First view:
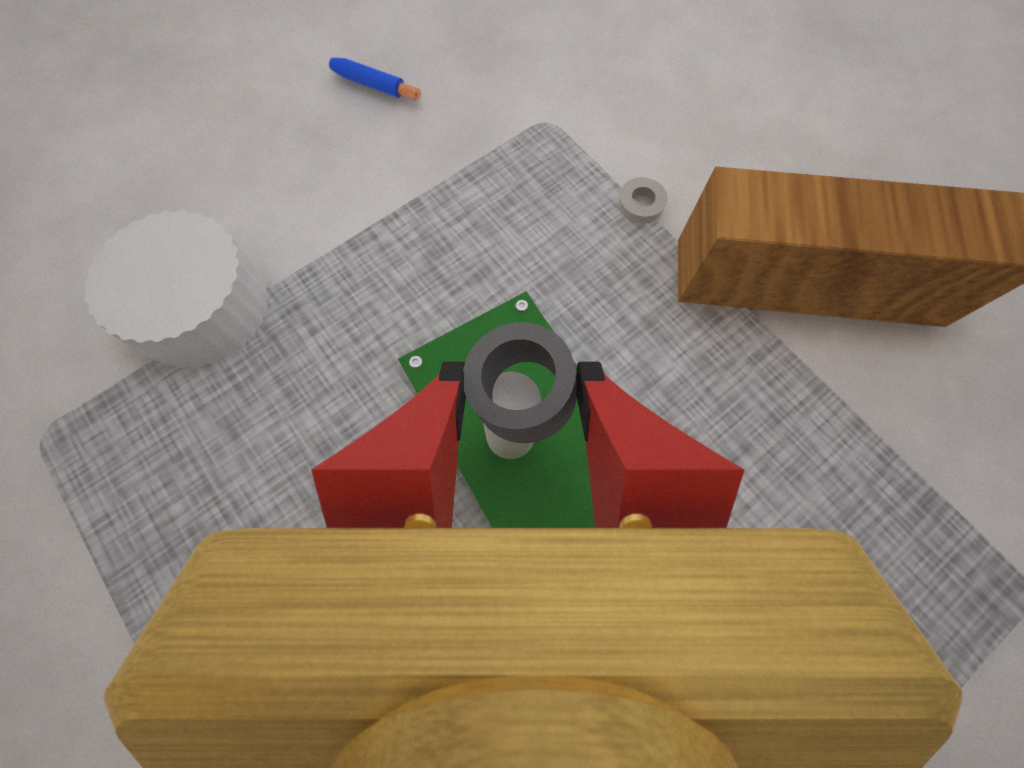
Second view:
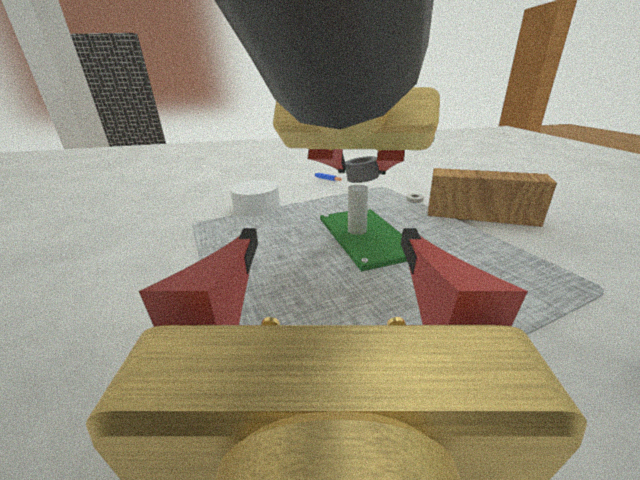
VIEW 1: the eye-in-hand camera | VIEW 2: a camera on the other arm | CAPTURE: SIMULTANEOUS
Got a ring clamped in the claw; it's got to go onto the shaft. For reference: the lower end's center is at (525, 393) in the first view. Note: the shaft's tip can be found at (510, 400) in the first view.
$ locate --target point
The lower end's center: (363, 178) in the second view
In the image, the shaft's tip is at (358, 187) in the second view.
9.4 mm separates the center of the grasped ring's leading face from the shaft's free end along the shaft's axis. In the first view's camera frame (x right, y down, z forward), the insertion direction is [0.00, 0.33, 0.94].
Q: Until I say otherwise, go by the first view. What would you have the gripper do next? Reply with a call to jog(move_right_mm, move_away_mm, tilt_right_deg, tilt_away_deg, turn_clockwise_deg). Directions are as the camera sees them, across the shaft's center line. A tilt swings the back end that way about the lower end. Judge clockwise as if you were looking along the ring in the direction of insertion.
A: jog(-4.4, 0.8, 8, 0, 0)
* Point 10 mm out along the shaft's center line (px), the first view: (510, 389)
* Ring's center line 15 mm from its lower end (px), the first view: (518, 375)
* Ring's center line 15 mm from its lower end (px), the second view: (361, 161)
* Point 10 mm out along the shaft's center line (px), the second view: (358, 176)
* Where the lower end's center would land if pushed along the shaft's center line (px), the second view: (362, 188)
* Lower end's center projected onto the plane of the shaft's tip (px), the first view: (524, 403)
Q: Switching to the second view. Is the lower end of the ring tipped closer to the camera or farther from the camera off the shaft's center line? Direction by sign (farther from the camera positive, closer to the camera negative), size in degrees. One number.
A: -1
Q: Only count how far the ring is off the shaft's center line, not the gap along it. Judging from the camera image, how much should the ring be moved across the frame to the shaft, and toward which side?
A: 4.3 mm toward the left
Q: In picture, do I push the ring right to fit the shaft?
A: No
